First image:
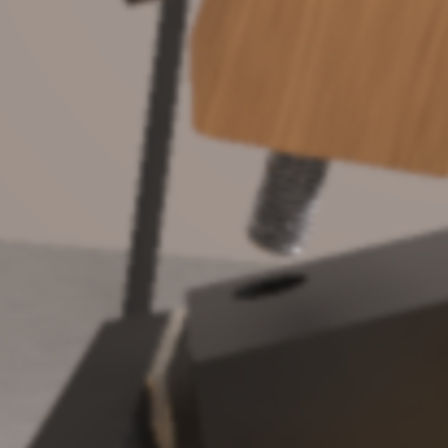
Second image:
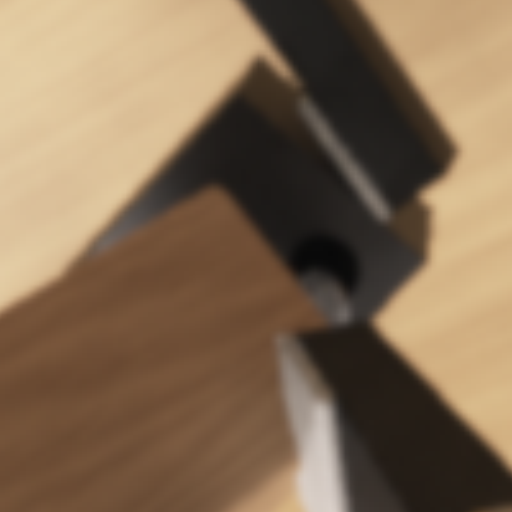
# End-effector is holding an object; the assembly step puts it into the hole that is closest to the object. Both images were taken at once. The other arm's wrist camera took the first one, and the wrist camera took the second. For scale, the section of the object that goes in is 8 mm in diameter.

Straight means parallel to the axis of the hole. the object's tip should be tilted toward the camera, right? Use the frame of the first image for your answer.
yes
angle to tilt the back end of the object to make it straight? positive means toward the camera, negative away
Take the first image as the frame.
-18.3°
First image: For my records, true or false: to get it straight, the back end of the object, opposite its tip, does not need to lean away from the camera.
False
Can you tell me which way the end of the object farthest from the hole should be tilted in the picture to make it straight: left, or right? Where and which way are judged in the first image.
Left
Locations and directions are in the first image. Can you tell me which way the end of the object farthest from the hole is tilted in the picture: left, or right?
Right
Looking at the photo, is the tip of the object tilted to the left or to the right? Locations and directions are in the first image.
To the left.
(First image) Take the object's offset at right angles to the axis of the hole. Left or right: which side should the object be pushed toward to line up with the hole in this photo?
left
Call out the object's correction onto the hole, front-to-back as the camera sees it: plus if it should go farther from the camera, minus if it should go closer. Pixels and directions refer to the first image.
-1.8 mm
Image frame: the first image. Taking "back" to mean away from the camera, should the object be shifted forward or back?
forward
